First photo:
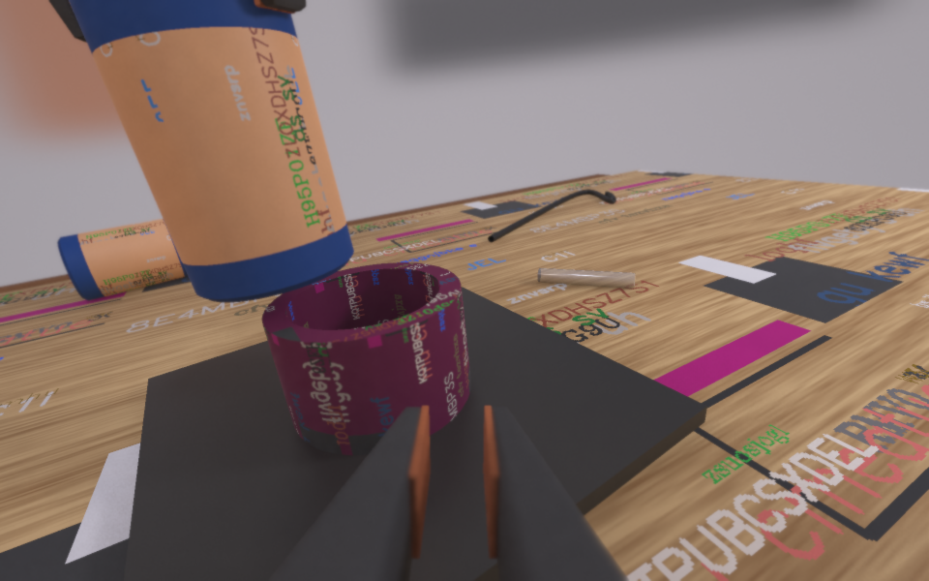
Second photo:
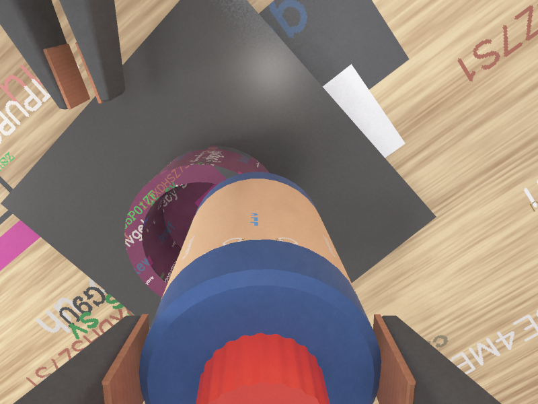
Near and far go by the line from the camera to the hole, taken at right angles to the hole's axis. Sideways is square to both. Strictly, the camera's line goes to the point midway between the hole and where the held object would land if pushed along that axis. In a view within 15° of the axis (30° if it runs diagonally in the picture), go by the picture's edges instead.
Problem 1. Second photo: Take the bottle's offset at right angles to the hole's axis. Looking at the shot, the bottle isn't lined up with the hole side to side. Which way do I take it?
Left

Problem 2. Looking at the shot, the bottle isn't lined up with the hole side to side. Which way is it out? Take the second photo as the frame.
Right

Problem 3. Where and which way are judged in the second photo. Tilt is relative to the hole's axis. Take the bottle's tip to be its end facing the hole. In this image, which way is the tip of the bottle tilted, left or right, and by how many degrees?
Left, 3 degrees

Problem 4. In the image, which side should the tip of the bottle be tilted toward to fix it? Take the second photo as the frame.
Right

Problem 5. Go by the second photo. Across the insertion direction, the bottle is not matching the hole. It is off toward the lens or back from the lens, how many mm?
Toward the lens, 15 mm.

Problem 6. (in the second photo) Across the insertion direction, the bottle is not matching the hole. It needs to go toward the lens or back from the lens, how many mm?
Back from the lens, 15 mm.

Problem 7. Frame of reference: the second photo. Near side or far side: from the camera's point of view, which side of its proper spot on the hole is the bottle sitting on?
Near side

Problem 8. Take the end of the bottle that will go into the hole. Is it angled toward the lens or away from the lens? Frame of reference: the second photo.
Away from the lens

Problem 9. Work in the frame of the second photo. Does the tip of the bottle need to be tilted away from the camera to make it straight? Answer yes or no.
no
